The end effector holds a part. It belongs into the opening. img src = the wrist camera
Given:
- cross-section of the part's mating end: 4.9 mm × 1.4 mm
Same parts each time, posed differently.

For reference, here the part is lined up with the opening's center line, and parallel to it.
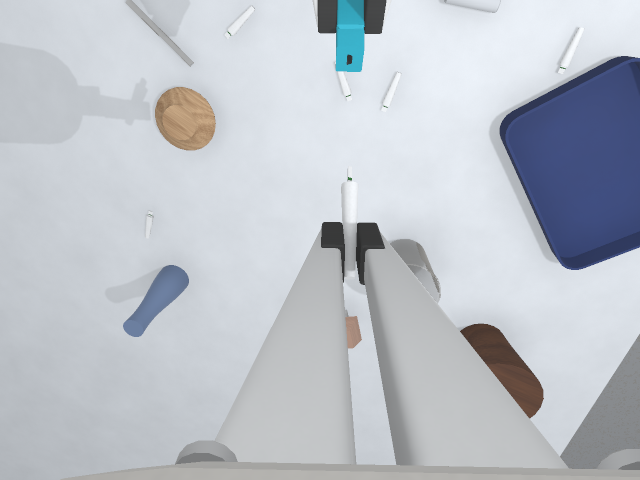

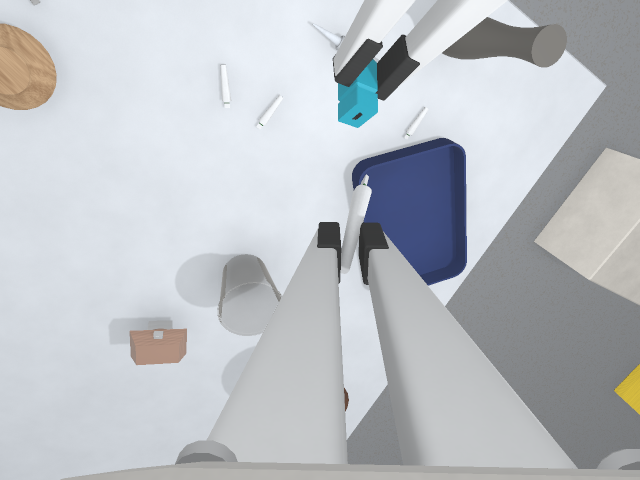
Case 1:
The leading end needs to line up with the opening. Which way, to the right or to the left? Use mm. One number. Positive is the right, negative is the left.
-2.5
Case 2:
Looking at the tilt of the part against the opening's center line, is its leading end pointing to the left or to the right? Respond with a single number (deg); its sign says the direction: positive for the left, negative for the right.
-11
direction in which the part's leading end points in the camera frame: [0.23, -0.82, 0.52]
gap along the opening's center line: 27.6 mm

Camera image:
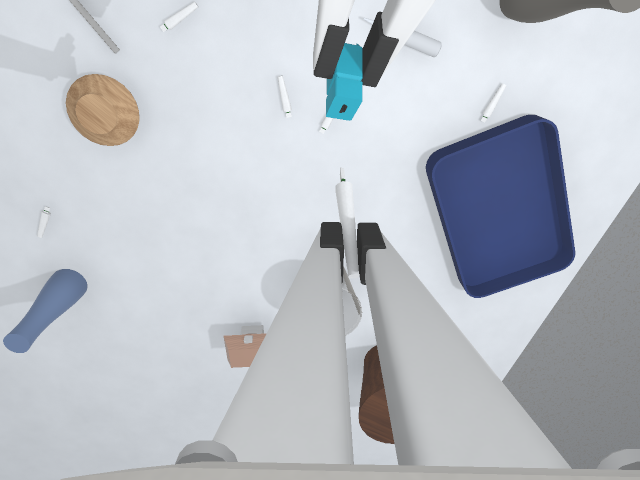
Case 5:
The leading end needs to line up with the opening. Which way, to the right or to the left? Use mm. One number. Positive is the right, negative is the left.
0.4
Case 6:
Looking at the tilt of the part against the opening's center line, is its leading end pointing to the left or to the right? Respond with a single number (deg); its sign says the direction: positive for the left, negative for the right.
6
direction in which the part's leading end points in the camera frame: [-0.08, -0.93, 0.35]
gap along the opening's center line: 23.5 mm

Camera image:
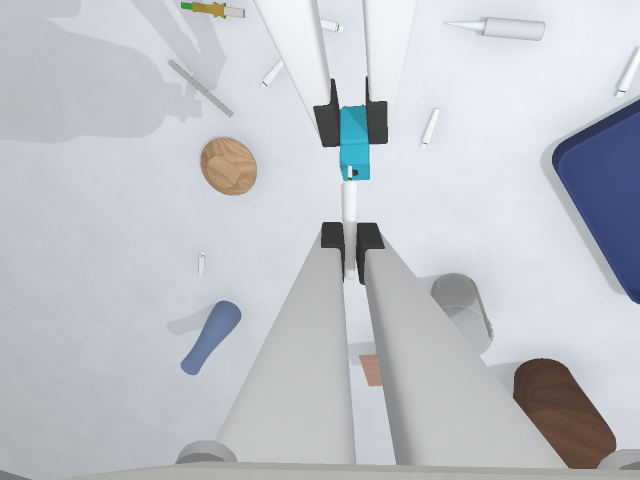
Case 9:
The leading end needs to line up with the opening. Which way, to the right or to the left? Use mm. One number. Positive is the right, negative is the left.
1.9
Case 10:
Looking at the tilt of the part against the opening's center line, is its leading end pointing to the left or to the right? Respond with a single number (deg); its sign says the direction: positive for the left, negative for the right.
0
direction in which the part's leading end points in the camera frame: [0.02, -0.97, 0.26]
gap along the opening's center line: 2.3 mm

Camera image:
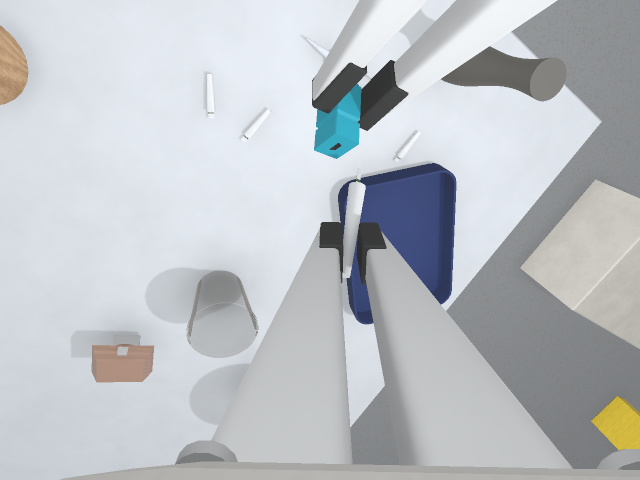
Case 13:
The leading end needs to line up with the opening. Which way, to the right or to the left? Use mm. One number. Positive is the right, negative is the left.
-8.3
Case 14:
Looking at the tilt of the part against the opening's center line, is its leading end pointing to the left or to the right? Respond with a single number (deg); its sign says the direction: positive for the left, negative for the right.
-5
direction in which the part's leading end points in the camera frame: [0.15, -0.92, 0.36]
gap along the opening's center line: 6.3 mm
